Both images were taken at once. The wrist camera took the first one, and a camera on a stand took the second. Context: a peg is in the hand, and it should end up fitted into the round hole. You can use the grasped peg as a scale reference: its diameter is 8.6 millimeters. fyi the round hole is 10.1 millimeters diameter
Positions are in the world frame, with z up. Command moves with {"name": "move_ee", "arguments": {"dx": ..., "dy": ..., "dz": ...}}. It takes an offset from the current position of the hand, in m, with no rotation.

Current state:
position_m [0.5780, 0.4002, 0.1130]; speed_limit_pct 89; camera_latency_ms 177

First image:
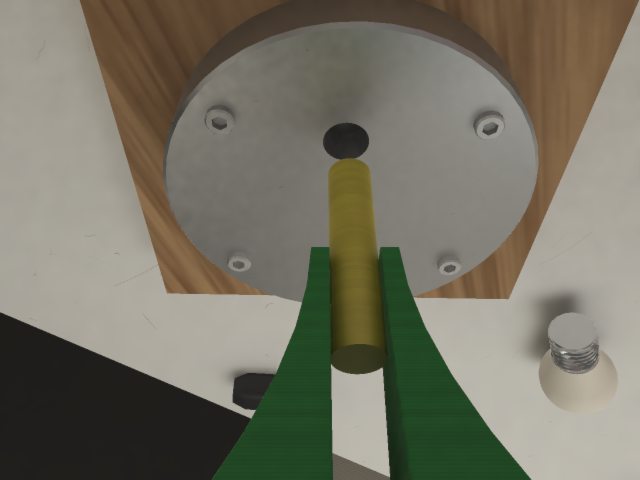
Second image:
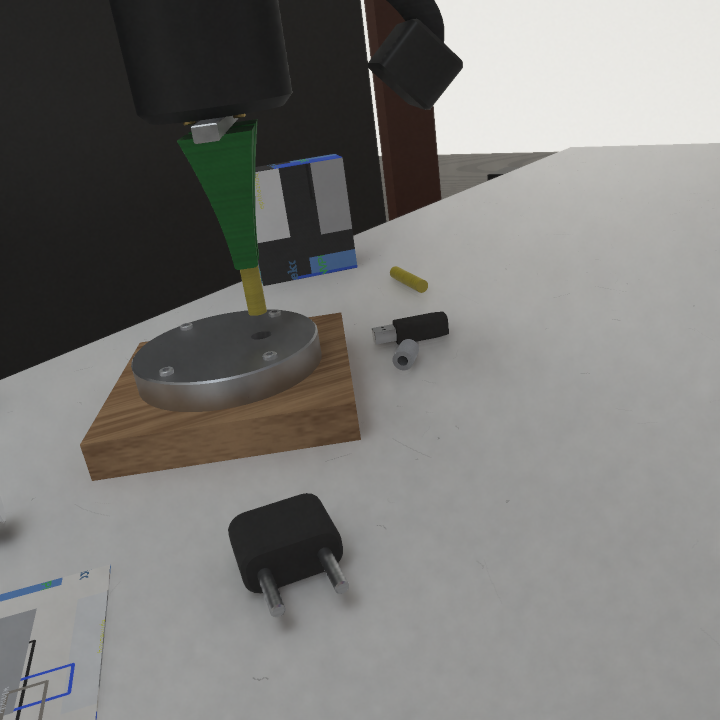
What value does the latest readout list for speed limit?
89%

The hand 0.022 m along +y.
{"name": "move_ee", "arguments": {"dx": 0.0000, "dy": 0.0220, "dz": 0.0000}}

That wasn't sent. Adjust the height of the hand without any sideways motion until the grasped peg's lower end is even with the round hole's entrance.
{"name": "move_ee", "arguments": {"dx": 0.0000, "dy": 0.0000, "dz": -0.0117}}
